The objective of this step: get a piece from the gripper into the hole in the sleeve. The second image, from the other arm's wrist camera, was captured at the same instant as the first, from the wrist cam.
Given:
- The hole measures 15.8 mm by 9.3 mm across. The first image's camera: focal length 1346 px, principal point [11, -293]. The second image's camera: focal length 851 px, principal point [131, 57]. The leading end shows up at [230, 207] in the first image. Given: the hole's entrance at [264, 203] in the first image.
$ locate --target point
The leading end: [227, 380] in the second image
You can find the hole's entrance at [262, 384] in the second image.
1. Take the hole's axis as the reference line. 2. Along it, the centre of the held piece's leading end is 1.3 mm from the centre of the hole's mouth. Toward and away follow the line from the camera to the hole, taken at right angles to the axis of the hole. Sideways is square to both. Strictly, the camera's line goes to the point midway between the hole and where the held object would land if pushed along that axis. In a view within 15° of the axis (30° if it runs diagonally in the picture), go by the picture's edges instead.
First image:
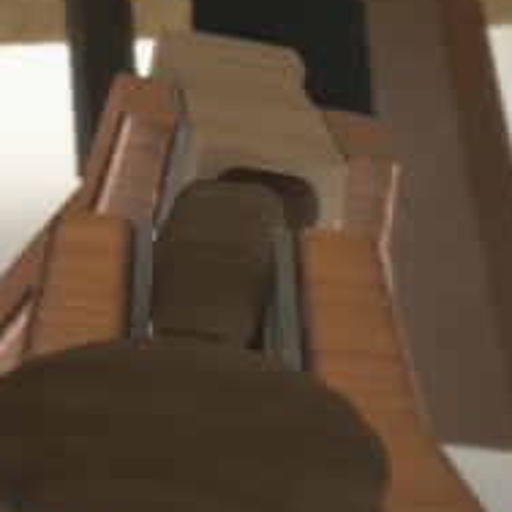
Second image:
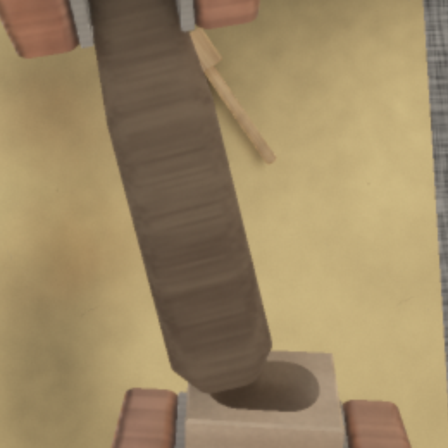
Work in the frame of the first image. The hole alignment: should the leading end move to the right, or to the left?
right

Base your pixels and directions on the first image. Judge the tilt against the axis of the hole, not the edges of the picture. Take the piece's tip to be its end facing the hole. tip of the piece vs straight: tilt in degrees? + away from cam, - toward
+19°

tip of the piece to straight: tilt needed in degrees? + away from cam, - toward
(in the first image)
-19°

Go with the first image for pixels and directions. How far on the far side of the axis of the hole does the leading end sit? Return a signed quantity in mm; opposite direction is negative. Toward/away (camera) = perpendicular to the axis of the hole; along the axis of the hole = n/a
-1.7
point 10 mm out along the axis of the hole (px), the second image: [264, 328]
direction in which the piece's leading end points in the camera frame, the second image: [0.25, 0.96, 0.14]

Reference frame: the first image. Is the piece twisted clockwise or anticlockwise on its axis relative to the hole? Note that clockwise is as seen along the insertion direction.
anticlockwise

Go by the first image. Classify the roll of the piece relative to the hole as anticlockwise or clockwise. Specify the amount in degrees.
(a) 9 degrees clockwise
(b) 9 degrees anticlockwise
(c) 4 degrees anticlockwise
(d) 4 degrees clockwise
b

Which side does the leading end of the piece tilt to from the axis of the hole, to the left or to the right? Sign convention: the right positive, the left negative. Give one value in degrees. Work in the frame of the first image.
4
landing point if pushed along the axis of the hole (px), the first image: [229, 203]
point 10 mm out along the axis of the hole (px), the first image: [278, 237]
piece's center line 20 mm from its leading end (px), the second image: [194, 246]
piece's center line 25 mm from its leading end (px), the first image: [222, 239]
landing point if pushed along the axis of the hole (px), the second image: [227, 387]
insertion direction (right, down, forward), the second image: [0.04, 0.91, 0.41]
